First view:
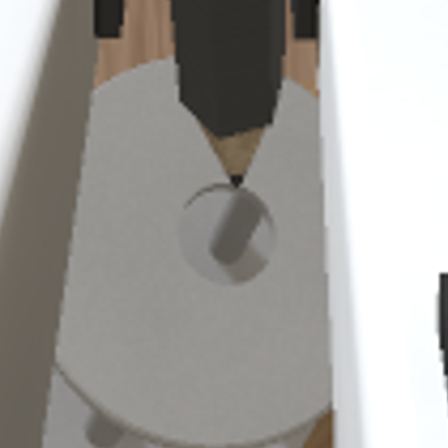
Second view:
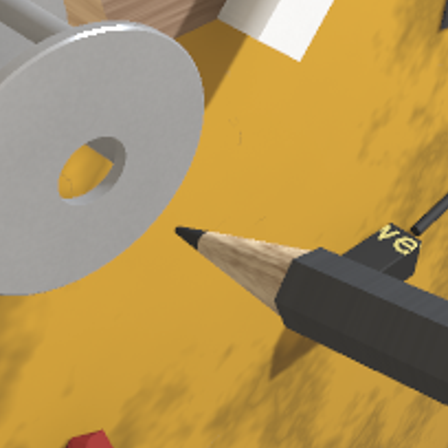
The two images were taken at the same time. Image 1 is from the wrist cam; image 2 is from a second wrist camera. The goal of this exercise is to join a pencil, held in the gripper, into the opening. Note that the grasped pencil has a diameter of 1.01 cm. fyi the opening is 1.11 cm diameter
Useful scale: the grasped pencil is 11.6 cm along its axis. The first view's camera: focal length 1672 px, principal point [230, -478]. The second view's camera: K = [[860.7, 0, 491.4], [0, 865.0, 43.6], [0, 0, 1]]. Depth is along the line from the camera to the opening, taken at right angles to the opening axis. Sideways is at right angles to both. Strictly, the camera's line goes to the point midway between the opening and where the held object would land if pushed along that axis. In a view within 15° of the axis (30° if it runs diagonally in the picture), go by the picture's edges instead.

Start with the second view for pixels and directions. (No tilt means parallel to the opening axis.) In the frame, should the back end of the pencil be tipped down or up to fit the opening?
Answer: down

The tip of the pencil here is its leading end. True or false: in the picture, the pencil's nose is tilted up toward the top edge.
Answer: False

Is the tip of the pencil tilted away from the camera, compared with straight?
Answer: Yes

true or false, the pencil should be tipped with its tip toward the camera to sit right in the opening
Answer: true

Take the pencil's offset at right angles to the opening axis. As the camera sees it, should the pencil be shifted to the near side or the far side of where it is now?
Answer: the far side

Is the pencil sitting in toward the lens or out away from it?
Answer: in
